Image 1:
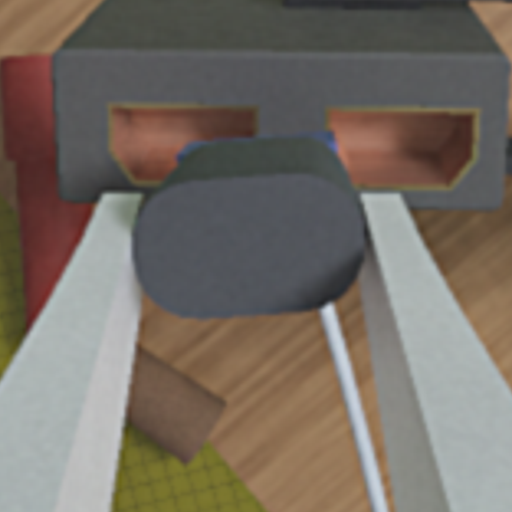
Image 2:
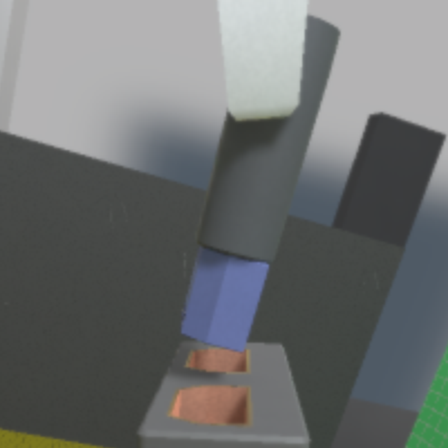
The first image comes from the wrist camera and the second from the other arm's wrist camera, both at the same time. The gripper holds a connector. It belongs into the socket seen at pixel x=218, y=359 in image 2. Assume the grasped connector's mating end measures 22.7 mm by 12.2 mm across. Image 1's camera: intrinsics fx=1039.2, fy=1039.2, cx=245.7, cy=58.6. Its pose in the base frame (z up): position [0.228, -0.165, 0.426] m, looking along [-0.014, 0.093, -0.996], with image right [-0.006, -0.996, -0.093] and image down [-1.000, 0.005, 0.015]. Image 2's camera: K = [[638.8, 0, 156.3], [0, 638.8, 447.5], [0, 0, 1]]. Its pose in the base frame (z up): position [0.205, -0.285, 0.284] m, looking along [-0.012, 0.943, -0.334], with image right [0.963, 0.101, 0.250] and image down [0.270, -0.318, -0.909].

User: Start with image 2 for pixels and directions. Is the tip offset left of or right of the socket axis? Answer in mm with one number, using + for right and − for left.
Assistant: -2.2
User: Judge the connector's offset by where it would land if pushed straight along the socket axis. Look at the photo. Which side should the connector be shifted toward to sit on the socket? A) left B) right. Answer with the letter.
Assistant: B
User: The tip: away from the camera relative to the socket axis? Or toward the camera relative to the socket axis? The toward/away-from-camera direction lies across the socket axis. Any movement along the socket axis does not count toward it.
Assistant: toward
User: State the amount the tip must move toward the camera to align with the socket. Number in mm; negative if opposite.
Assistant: -13.4
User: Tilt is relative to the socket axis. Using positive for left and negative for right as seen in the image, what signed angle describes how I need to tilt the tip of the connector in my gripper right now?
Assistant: -13.5°
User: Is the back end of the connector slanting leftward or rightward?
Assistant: It slants rightward.
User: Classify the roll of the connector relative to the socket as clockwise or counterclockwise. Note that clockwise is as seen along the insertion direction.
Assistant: counterclockwise
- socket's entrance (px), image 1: (183, 145)
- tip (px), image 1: (263, 175)
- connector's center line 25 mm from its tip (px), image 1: (257, 201)
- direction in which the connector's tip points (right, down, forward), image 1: [0.05, -0.03, 1.00]
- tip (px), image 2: (209, 333)
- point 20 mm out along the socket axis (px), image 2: (222, 269)
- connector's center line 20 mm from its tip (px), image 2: (236, 233)
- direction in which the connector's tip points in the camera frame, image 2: [-0.23, 0.90, 0.38]
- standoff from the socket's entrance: 8.5 mm
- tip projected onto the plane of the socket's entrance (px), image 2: (208, 373)
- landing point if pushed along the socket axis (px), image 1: (265, 156)
